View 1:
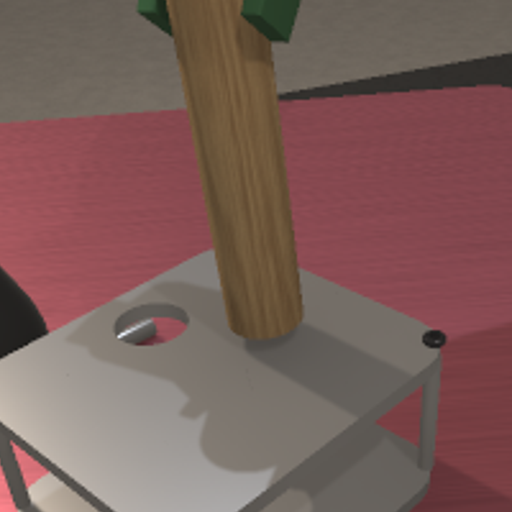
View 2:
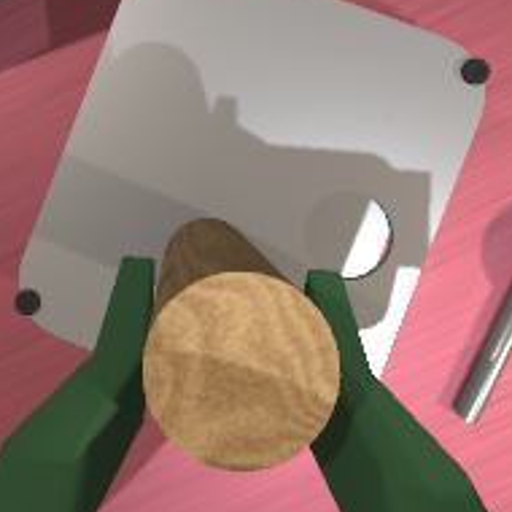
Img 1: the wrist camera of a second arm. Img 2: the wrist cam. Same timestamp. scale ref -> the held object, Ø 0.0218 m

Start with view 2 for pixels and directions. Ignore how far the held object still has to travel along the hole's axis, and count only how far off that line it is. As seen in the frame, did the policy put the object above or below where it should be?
Below
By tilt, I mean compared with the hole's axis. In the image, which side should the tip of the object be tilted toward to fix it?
Right
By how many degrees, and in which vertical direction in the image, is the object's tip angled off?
2.1° down
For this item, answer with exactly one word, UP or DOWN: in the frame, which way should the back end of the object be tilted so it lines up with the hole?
DOWN
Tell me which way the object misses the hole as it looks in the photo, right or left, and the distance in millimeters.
Left, 34.9 millimeters
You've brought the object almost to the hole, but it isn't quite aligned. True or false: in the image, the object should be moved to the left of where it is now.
False
